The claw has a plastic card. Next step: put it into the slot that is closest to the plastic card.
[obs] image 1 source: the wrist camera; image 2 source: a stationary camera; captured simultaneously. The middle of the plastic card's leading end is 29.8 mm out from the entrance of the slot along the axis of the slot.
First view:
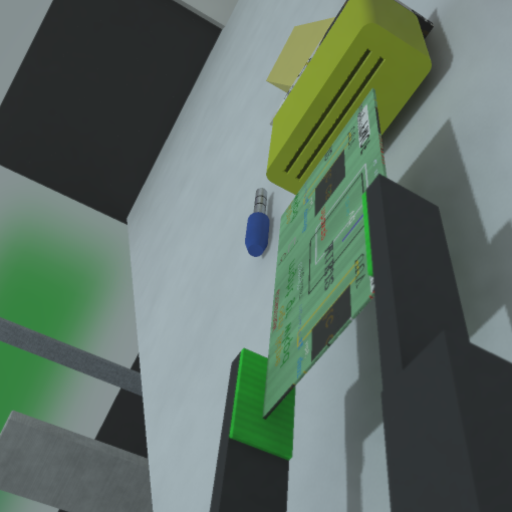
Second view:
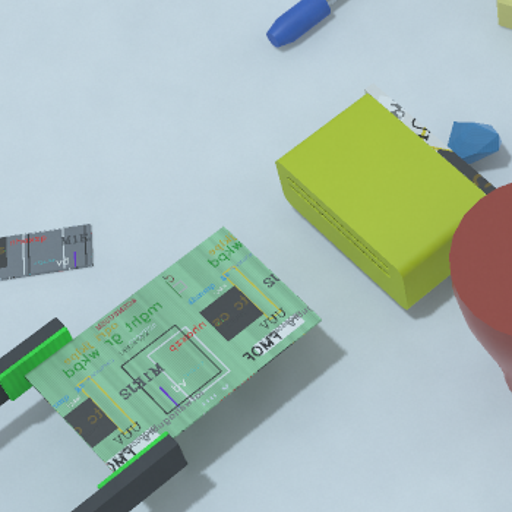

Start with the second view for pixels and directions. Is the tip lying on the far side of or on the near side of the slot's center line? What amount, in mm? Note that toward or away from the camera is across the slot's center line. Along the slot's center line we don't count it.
0.0 mm

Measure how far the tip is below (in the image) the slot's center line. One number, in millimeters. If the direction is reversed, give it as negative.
0.0

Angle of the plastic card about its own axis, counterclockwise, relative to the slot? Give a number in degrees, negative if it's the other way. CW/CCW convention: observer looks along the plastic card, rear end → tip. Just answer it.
0

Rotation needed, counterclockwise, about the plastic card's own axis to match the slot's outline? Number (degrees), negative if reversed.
0

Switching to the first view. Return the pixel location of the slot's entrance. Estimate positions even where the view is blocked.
x=325, y=114

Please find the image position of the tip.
x=325, y=156

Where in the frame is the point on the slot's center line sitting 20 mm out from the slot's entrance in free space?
x=325, y=141

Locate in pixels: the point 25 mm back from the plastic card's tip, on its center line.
x=325, y=199

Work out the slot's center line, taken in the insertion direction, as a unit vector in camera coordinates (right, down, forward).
[0.00, -0.60, 0.80]

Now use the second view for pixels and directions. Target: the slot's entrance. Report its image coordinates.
x=336, y=222

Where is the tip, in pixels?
x=272, y=272

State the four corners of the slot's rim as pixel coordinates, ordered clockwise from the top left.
x=289, y=177, x=385, y=265, x=386, y=267, x=289, y=180

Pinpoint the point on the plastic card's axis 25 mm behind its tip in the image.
x=216, y=315

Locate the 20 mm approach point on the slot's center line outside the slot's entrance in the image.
x=293, y=255

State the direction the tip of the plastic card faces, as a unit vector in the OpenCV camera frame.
[0.71, -0.61, 0.37]

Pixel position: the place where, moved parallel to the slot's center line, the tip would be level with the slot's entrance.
x=336, y=222

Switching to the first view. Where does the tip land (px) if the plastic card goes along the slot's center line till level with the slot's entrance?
x=325, y=114
